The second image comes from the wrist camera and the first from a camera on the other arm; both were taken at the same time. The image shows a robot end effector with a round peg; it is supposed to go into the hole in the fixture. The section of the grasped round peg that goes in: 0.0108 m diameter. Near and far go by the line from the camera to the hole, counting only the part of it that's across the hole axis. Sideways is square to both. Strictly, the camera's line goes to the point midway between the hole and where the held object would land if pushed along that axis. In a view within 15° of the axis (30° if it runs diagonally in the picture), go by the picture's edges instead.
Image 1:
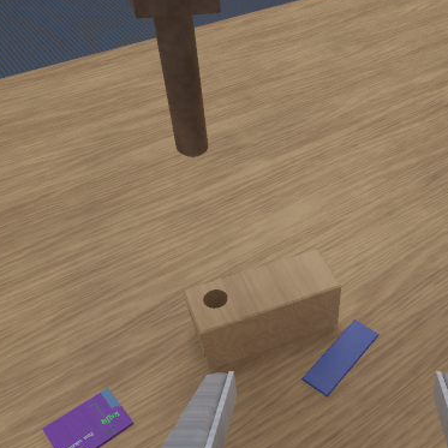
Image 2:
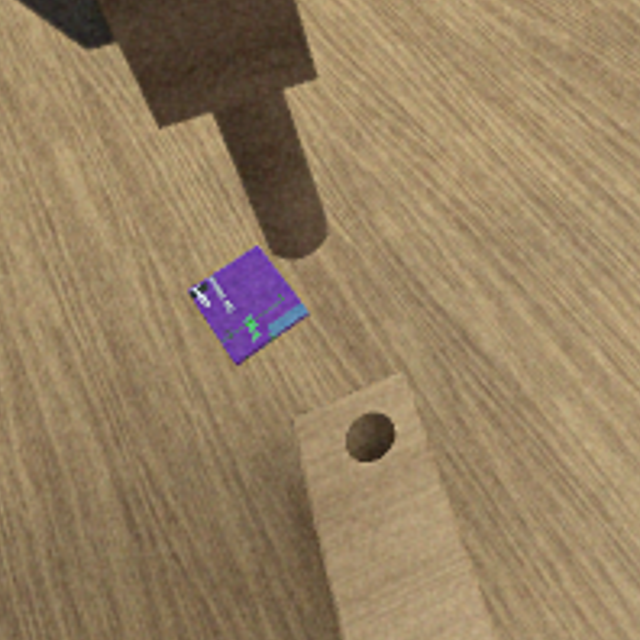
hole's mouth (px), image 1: (215, 298)
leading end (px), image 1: (192, 150)
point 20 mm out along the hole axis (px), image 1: (208, 270)
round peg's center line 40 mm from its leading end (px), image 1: (174, 24)
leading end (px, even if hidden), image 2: (299, 237)
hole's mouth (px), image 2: (370, 436)
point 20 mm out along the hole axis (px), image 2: (354, 392)
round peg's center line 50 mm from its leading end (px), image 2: (222, 34)
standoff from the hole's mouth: 79.5 mm
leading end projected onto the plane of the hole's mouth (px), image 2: (375, 452)
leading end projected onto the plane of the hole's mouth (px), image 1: (223, 296)

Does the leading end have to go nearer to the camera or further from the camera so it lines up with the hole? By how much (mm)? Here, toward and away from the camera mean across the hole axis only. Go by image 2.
further, 4.0 mm

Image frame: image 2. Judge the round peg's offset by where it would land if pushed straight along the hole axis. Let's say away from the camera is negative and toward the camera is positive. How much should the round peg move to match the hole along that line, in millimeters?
-4.0 mm
